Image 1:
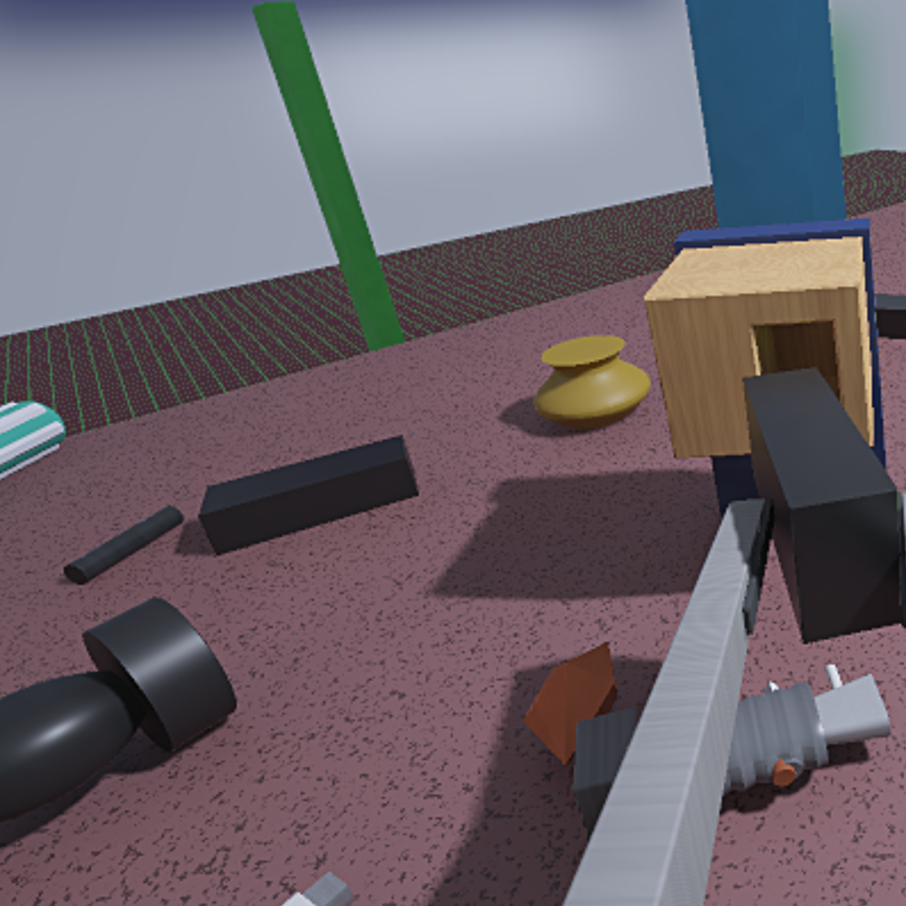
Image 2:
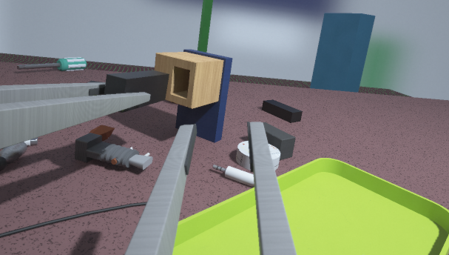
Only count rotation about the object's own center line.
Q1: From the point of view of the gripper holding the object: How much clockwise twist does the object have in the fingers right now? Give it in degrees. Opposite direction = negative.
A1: -1
